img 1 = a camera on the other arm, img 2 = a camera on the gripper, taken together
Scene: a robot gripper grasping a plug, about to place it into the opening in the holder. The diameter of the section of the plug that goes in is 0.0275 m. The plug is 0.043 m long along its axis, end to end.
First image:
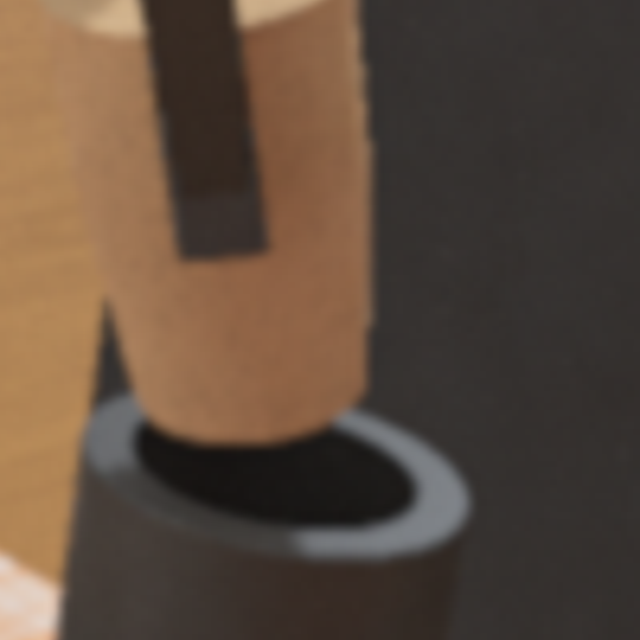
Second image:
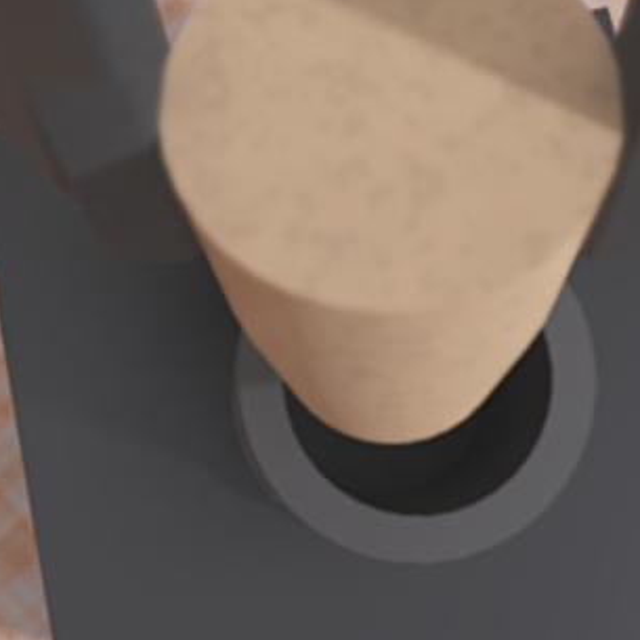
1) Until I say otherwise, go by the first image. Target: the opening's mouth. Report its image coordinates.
[273, 464]
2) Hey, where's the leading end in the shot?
[250, 384]
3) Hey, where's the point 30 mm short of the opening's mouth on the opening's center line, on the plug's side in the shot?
[315, 179]
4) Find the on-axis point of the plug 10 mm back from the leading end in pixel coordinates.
[237, 292]
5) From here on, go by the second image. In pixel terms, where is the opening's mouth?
[419, 374]
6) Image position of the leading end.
[391, 329]
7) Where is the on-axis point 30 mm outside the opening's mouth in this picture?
[464, 356]
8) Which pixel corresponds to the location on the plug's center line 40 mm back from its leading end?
[391, 120]
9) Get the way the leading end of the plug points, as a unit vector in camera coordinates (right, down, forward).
[0.00, 0.47, 0.88]
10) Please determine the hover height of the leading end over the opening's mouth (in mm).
9.6 mm
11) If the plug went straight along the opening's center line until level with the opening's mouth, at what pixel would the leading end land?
[382, 336]
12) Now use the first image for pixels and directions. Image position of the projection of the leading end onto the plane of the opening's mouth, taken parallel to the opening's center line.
[237, 475]
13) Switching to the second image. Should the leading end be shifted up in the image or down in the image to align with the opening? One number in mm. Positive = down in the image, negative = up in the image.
3.9
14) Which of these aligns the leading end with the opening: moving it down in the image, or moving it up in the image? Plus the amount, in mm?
Down, 3.9 mm
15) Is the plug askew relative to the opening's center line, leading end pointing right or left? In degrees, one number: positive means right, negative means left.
5
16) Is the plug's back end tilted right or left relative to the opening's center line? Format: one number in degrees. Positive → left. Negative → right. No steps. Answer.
5
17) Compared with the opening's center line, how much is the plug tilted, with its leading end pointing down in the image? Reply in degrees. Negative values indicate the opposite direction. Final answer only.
15
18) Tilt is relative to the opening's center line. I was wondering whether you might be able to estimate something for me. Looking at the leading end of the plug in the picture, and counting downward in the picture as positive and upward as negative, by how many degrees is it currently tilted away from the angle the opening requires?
+15°
